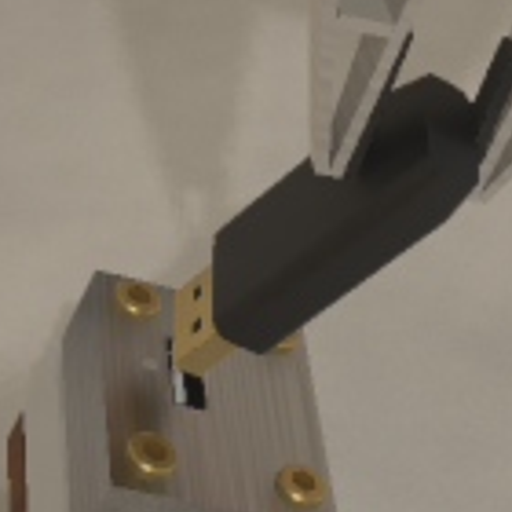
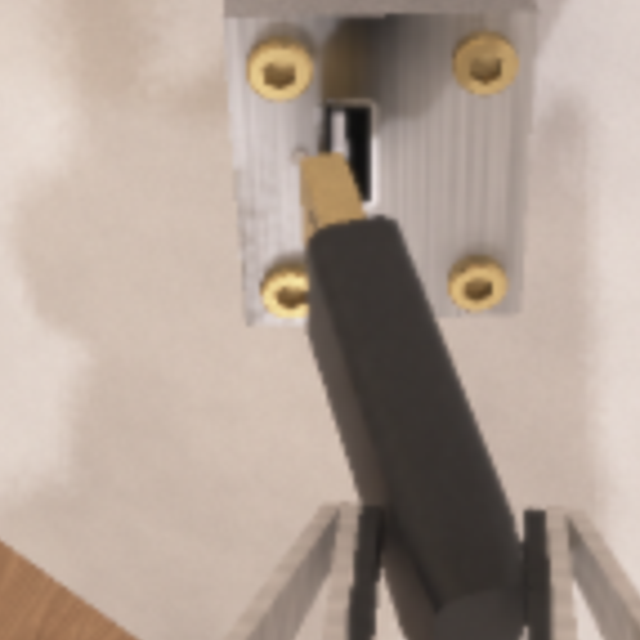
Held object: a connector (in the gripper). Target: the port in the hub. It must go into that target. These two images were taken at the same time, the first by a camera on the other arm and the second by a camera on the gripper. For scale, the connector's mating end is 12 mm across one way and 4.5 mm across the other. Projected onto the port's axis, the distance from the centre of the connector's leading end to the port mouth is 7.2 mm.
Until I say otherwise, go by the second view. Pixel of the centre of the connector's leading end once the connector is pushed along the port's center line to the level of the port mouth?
(320, 158)

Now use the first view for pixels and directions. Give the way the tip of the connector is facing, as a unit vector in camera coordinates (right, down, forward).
[-0.68, 0.44, 0.59]

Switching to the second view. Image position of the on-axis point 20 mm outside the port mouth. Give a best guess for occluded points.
(355, 264)

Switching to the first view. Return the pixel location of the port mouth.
(186, 374)

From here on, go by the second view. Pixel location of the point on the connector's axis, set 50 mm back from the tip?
(468, 611)

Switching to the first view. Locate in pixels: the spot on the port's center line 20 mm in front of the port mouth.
(244, 272)

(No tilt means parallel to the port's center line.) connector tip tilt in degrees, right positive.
-16

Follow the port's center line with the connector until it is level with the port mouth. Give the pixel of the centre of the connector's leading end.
(165, 370)

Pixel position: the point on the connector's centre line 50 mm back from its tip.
(436, 140)

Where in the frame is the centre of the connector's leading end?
(185, 335)

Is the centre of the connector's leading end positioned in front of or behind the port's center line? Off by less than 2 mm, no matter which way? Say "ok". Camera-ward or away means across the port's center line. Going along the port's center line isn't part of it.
ok

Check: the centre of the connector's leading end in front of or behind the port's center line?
in front

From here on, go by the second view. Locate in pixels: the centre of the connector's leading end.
(321, 195)

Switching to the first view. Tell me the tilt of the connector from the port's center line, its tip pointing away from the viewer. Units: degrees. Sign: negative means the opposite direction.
5

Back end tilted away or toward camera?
toward

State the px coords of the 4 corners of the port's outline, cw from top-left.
(165, 337), (199, 345), (207, 411), (172, 404)

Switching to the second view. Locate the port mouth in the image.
(348, 155)

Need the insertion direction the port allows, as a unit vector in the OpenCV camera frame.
[-0.10, -0.56, 0.82]

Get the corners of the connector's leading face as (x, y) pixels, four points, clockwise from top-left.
(299, 157), (342, 149), (341, 230), (301, 238)
